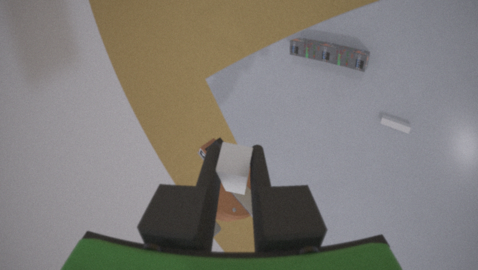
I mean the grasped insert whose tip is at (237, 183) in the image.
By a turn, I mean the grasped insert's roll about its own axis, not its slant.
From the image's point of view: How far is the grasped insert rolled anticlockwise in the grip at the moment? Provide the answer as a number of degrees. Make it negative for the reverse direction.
-12

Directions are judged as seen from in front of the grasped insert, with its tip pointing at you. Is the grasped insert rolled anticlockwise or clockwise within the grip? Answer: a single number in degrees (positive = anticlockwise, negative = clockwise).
12
